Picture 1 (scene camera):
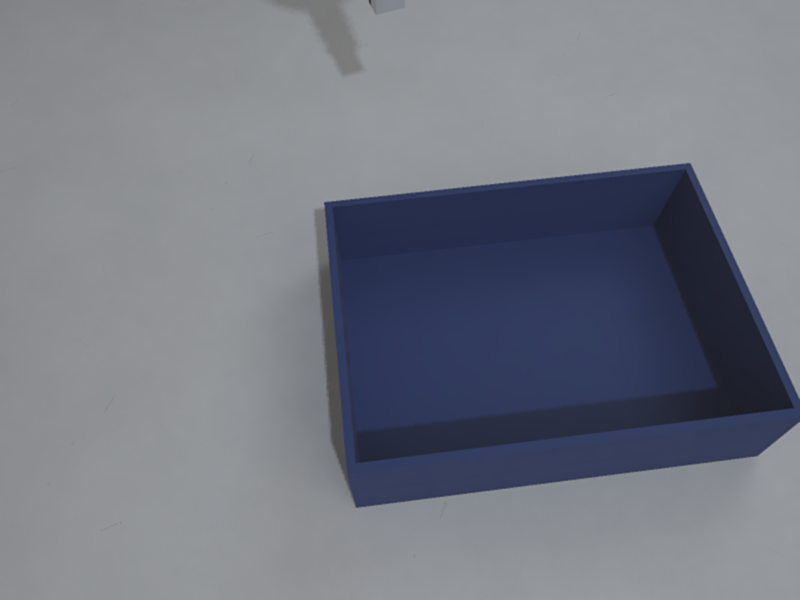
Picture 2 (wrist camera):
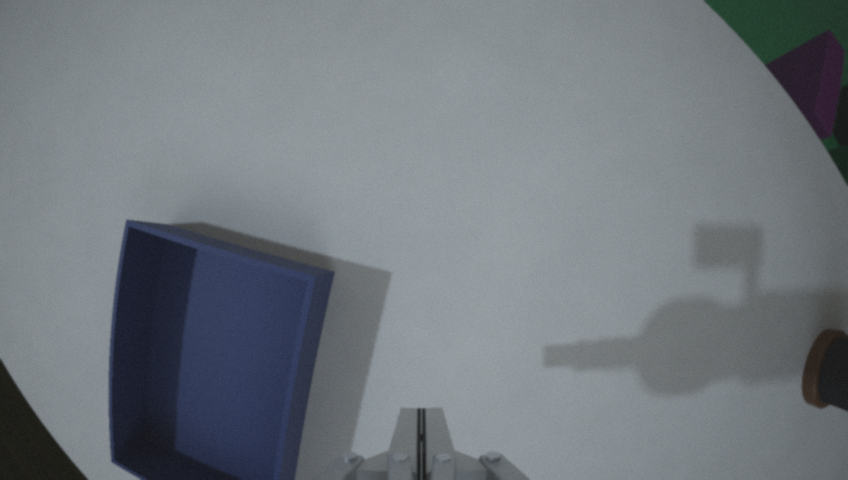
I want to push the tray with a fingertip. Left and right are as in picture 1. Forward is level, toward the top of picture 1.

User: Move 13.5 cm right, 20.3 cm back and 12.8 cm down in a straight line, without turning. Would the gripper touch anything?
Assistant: Yes.
